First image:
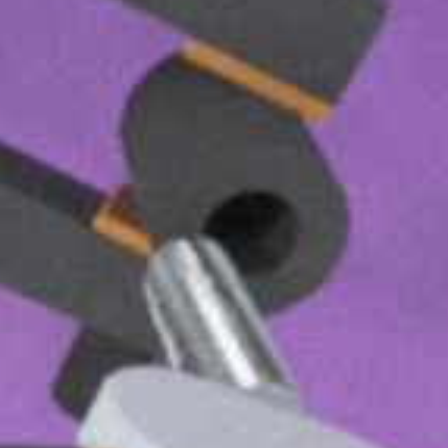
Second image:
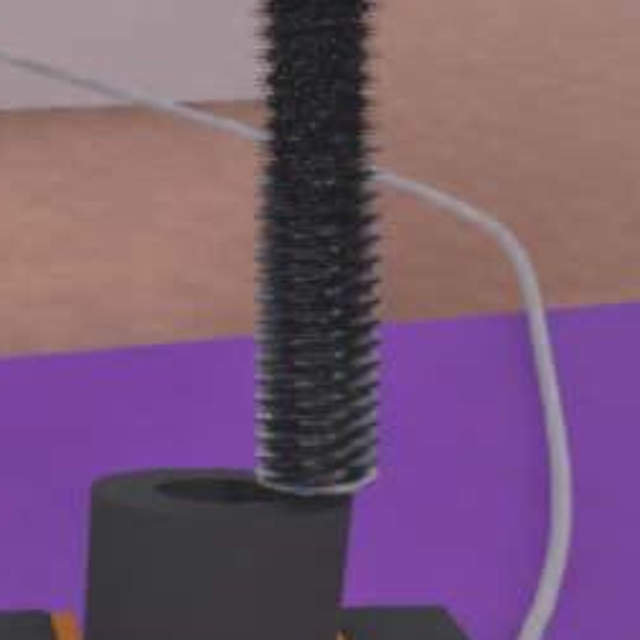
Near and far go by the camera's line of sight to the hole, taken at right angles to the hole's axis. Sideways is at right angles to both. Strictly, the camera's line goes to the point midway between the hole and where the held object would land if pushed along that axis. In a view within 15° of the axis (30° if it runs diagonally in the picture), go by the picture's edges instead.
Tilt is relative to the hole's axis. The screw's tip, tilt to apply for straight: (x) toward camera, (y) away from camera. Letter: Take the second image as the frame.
x
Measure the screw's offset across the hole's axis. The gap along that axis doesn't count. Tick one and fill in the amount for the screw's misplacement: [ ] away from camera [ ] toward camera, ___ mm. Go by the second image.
Toward camera, 1.9 mm
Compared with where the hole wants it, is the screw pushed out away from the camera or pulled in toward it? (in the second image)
Pulled in
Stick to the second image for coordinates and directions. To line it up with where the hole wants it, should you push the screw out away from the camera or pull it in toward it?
Push out
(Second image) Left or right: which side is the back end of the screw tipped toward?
Left
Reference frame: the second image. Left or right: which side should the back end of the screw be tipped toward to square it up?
Right
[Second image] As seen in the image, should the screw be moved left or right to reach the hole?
Left
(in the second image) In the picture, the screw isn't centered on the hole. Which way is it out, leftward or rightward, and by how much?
Rightward, 6.3 mm
